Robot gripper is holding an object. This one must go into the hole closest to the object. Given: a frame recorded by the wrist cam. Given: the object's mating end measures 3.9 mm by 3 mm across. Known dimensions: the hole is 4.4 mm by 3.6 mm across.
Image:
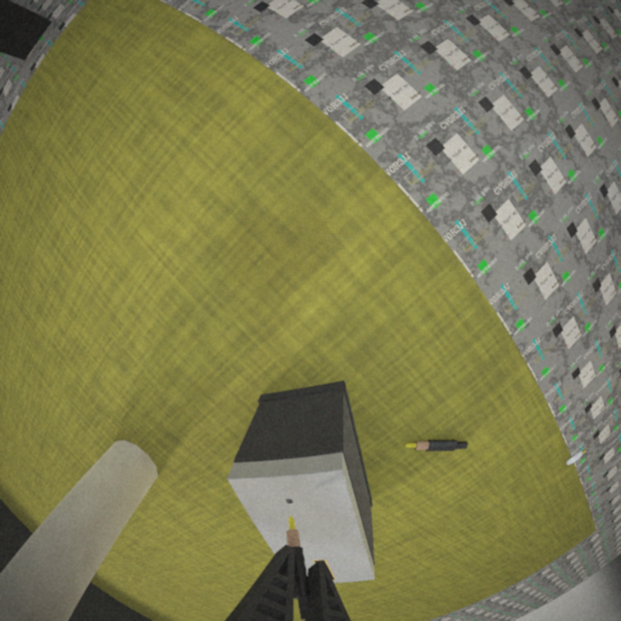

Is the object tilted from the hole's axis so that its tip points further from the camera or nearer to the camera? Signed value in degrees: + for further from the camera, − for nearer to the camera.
-10
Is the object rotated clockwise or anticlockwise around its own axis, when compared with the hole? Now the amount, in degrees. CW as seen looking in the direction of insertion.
Can't tell exactly from this view: somewhere between 54 degrees clockwise and 0 degrees. I'd look again from closer, or from another side.
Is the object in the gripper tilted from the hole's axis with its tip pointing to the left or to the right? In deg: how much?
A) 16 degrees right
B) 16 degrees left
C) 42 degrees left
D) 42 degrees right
B
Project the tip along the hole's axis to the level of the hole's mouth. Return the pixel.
[292, 502]
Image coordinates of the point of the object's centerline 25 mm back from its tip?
[296, 561]
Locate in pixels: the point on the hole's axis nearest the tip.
[286, 515]
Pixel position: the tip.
[290, 516]
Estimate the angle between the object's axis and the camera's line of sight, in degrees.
66
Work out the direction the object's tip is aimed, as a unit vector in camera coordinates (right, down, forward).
[-0.15, -0.47, 0.87]
